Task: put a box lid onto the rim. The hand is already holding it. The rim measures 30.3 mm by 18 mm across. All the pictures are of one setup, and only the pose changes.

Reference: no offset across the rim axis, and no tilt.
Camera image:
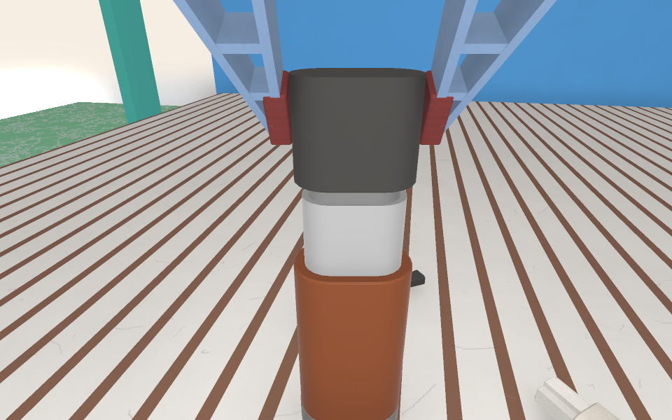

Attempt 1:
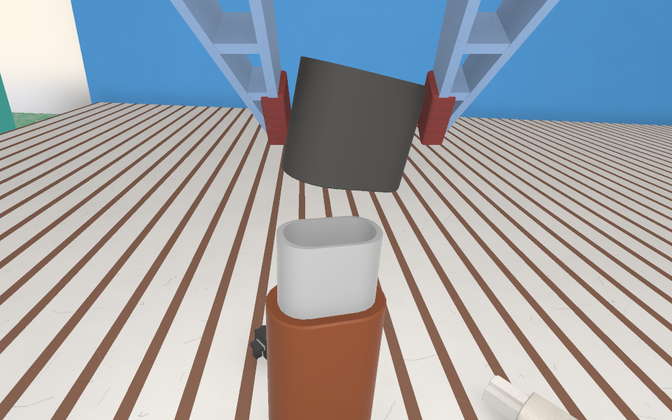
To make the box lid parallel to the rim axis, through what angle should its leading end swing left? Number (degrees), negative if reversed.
-9

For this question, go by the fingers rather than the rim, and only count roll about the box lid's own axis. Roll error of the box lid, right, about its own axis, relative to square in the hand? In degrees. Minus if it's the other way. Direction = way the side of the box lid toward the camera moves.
27
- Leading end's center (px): [341, 177]
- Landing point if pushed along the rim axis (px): [338, 223]

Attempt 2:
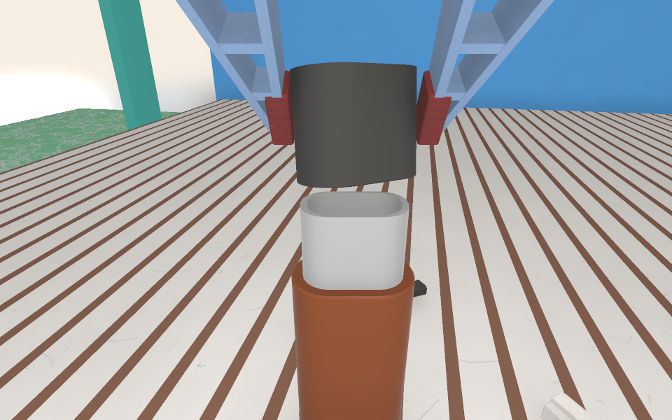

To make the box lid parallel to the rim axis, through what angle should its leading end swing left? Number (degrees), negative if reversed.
3

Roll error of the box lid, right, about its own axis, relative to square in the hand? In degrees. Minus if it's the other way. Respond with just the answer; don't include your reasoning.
31
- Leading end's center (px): [357, 178]
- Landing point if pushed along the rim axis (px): [357, 200]
